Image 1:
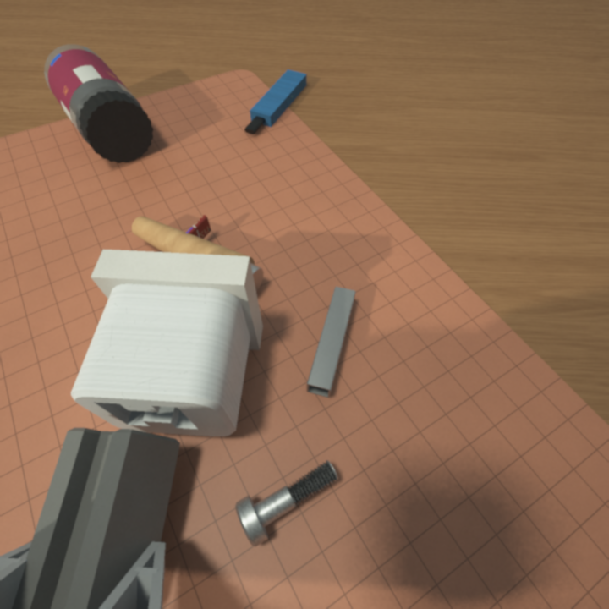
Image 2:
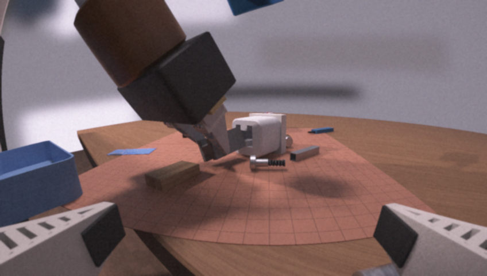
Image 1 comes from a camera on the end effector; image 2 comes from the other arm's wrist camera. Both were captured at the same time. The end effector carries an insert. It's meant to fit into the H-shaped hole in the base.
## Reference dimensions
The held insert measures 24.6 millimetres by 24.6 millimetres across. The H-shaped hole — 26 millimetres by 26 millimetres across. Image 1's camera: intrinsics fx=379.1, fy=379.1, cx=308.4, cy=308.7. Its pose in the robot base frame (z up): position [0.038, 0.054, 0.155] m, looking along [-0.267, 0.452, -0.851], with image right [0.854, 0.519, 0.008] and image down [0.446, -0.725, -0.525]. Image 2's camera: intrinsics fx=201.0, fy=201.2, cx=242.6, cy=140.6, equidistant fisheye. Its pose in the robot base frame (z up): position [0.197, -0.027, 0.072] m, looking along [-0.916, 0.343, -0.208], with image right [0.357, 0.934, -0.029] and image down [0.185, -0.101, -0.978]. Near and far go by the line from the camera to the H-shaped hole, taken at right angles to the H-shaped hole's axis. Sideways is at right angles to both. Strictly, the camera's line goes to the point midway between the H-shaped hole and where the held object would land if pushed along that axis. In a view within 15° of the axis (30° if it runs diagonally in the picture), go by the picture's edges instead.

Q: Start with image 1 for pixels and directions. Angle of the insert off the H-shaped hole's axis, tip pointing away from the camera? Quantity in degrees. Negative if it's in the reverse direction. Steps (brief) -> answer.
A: If it were straight, the insert would be seen about 79° from end-on
It's seen about 85° from end-on
Its tail end leans 85 - 79 = 6° farther from the camera, so its tip points closer to the camera
Final answer: -6

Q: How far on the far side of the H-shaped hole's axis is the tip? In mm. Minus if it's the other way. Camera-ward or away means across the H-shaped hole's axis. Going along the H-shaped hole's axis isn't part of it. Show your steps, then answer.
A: Image 1: tip at (127, 433), H-shaped hole at (150, 416)
Image 2: tip at (236, 137), H-shaped hole at (243, 135)
Let g be the gap along the axis, d the offset away from image 1's camera, and s the offset to the right in image 1
s ≈ -5.3 mm
In image 1 it looks 6.3 mm out along the axis: 0.97 g + 0.23 d = 6.3
In image 2 it looks 0.4 mm across the axis (down is positive): 0.77 d + 0.64 s = 0.4
Solving: g = 5.3 mm, d = 4.9 mm
Final answer: +4.9

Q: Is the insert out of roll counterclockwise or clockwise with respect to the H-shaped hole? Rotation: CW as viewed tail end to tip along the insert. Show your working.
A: Across its tip, its midline runs from (101, 432) to (155, 434)
Matched to the H-shaped hole, that would run from (95, 431) to (160, 435)
So it's rolled about 17° counterclockwise
Final answer: Counterclockwise

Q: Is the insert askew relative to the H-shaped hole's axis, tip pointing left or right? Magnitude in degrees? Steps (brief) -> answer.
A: Tip at (127, 433)
30 mm back along its center line: (101, 537)
If it were straight, that would be at (96, 538)
The difference has a component of 4.4 px right
At about 3.68 px/mm, that's 4.4 / 3.68 = 1.2 mm
Its tail end leans asin(1.2 / 30) = 2° that way, so its tip points left
Final answer: Left, 2°

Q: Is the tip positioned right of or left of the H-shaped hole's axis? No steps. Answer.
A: Left

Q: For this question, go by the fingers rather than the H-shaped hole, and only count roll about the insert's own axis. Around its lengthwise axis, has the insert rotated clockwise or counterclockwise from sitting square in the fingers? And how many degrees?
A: Counterclockwise, 17°
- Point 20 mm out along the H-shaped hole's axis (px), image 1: (132, 481)
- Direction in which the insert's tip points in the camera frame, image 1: [0.07, -0.90, 0.42]
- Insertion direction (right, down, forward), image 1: [0.06, -0.85, 0.52]
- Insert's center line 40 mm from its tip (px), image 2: (211, 147)
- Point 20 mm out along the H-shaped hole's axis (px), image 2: (232, 138)
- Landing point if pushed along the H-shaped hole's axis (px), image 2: (239, 137)
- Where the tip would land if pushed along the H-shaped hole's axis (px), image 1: (132, 417)

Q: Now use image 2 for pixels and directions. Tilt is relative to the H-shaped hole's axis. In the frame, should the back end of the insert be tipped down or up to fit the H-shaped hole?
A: up

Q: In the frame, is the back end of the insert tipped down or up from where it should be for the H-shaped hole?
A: down

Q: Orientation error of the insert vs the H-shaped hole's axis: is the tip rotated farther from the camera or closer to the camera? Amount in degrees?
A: Closer, 2°

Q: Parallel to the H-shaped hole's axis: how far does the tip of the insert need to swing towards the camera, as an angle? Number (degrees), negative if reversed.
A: -2
